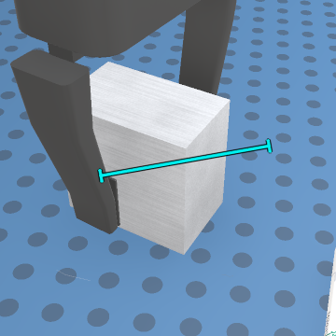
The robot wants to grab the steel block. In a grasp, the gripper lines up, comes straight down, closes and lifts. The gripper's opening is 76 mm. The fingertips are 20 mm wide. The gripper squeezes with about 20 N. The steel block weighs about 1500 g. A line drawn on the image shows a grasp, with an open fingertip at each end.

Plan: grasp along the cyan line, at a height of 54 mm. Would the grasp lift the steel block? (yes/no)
no
